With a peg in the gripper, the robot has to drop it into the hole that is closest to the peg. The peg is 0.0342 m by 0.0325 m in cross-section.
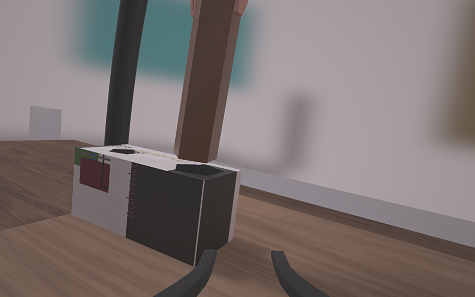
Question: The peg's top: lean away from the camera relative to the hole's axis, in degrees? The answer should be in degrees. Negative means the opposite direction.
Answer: -1
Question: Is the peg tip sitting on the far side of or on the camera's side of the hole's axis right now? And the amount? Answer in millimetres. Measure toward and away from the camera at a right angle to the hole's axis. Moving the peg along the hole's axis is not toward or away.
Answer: Can't tell exactly from this view: somewhere between 5 mm to the camera's side and 10 mm to the far side. A closer look or another angle would help.
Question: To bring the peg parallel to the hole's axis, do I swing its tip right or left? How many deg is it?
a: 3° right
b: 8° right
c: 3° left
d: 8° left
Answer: a
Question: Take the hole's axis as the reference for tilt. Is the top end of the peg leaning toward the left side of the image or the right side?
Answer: Right side
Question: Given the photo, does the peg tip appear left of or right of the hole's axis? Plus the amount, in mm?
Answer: left, 4 mm
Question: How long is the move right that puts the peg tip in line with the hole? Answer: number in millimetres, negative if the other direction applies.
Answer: 4
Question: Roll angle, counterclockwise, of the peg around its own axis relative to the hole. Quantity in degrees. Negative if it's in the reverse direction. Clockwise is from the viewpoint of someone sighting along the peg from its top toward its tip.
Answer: 12
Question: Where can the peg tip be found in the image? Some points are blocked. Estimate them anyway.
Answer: (194, 157)
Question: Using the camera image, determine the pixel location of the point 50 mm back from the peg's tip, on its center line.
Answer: (204, 92)
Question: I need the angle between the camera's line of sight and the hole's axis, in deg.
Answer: 78°
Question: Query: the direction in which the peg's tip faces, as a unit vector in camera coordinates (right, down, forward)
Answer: [-0.18, 0.97, 0.14]
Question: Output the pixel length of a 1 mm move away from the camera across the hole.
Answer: 0.3
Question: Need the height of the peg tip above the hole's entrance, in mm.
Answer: 9 mm
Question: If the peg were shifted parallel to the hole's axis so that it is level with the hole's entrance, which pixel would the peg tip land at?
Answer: (193, 169)
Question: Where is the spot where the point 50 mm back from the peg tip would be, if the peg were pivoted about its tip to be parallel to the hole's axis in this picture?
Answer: (201, 91)
